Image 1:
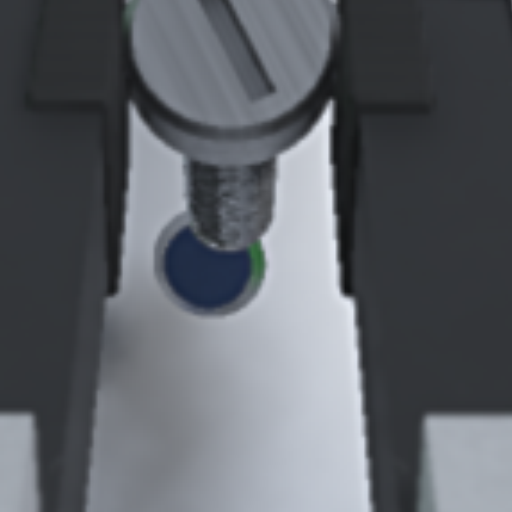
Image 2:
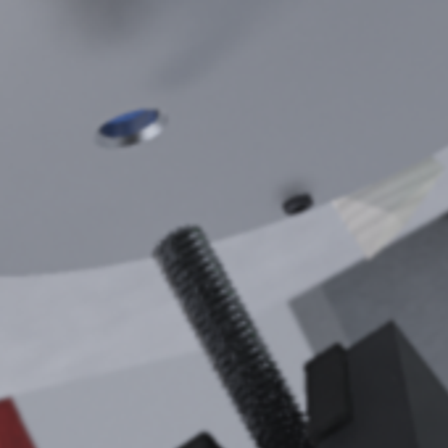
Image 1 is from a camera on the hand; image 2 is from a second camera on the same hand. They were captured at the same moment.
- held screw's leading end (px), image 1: [230, 209]
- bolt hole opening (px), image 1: [209, 261]
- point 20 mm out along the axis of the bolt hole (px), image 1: [248, 201]
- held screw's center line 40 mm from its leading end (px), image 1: [230, 49]
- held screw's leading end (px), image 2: [176, 240]
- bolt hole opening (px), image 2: [131, 129]
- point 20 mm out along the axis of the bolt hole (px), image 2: [173, 257]
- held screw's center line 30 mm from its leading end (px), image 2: [280, 430]
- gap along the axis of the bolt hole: 18.0 mm
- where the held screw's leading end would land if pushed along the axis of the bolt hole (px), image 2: [138, 124]
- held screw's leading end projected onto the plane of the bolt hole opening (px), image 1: [196, 263]
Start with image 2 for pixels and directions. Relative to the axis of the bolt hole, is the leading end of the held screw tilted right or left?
left
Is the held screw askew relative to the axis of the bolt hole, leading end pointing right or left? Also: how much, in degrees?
left, 9°
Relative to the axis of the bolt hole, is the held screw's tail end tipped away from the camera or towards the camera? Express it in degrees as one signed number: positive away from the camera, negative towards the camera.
-5
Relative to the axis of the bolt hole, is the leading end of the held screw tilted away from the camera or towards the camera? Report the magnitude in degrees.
away, 5°
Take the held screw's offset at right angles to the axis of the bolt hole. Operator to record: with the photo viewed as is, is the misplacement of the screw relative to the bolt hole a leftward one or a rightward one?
Rightward
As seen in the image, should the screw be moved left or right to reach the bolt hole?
Left
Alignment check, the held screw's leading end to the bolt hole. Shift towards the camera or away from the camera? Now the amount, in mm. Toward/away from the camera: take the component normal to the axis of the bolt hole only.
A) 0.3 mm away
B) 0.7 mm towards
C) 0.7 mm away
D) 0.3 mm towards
C
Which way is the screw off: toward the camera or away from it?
Toward the camera, 0.7 mm.
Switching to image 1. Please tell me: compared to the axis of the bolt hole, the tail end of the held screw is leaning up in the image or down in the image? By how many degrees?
down, 1°
